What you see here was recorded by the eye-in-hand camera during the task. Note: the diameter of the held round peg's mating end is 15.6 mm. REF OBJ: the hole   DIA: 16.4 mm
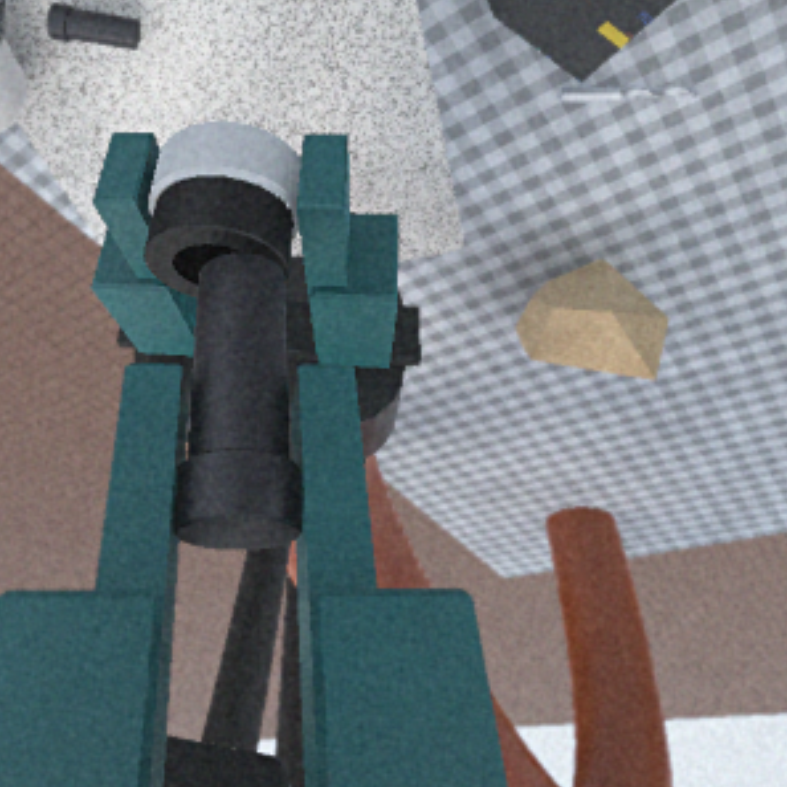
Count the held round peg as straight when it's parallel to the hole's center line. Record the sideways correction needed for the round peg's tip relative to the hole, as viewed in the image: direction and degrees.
Right, 5.7°
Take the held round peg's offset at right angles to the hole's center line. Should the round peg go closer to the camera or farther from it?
Farther
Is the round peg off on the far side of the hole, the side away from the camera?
No
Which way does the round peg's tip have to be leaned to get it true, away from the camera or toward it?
Toward
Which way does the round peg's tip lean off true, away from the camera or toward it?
Away
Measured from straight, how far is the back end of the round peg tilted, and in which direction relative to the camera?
5.2°, toward the camera
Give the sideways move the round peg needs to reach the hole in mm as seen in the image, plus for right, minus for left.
-5 mm
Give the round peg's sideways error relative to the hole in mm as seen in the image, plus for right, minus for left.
+5 mm
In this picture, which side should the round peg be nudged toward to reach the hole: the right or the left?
It should be nudged toward the left.
